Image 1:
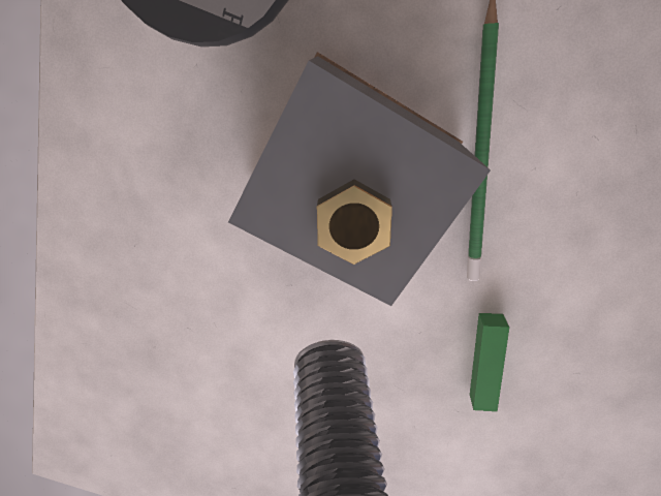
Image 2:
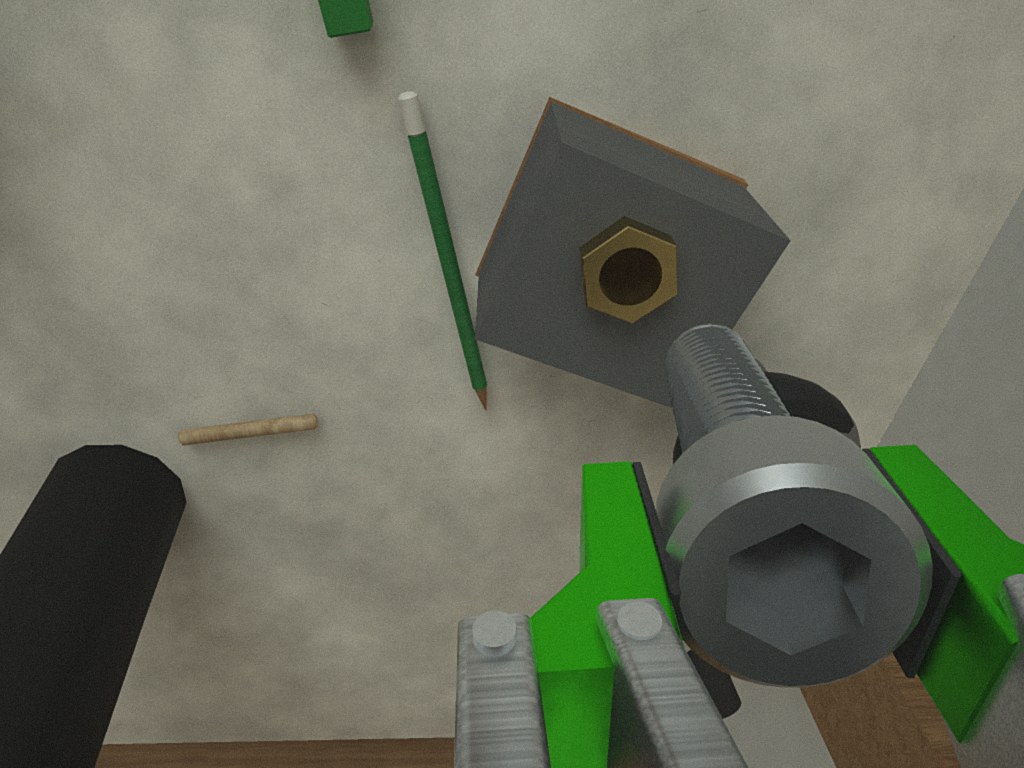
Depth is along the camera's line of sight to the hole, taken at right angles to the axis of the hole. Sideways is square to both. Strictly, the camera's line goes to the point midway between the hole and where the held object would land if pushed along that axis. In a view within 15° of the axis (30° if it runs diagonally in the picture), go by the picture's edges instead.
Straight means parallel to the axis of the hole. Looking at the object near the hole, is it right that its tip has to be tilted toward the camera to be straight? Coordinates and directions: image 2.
Yes

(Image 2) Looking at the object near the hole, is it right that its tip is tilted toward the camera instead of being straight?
No

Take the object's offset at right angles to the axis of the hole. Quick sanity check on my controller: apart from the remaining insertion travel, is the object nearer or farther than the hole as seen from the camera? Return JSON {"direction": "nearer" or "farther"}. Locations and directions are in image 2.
{"direction": "nearer"}

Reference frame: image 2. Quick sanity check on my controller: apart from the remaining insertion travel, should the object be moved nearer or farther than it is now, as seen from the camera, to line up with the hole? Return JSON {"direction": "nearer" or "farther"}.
{"direction": "farther"}

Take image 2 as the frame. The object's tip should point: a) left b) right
a

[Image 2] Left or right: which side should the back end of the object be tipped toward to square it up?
Right

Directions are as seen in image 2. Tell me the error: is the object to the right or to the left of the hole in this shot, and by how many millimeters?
To the right, 11 millimeters

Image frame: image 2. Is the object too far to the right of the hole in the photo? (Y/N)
Y
